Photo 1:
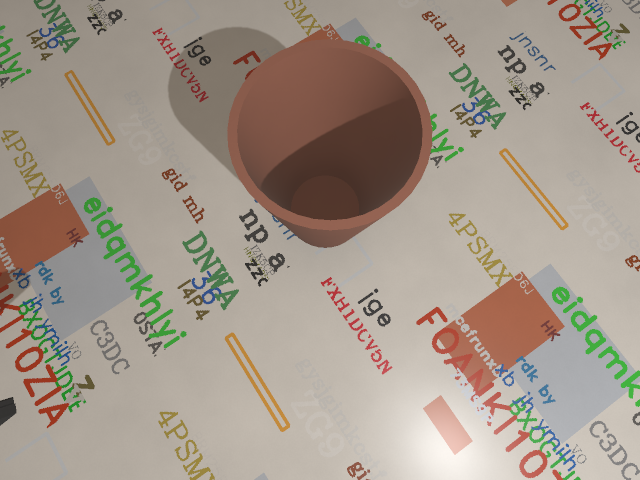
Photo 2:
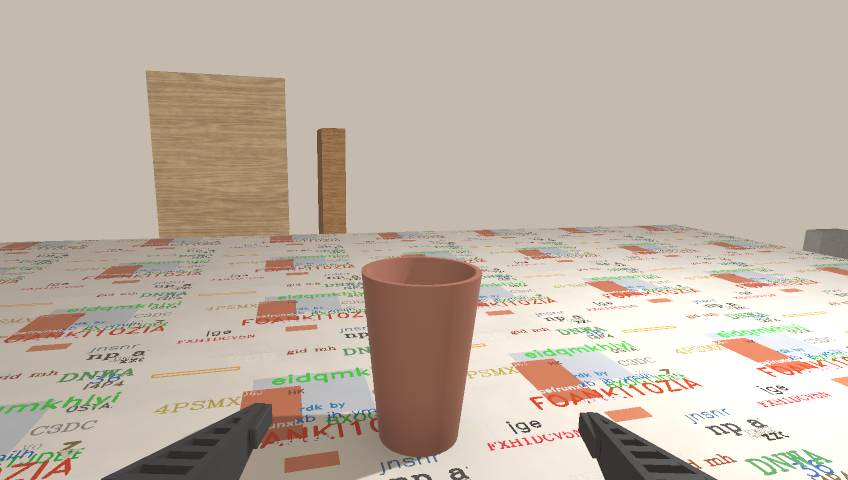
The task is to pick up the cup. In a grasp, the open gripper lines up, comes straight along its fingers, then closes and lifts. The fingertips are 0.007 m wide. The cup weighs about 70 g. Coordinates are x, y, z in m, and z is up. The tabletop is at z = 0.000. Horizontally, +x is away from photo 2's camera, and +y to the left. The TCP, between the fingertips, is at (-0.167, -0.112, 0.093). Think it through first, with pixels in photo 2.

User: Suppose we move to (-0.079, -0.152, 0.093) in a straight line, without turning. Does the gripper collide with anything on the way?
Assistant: Path of the gripper's tip: (425, 417) to (502, 324)
Height above the table: 0.093 m to 0.093 m
Nothing is in the way.
Answer: No
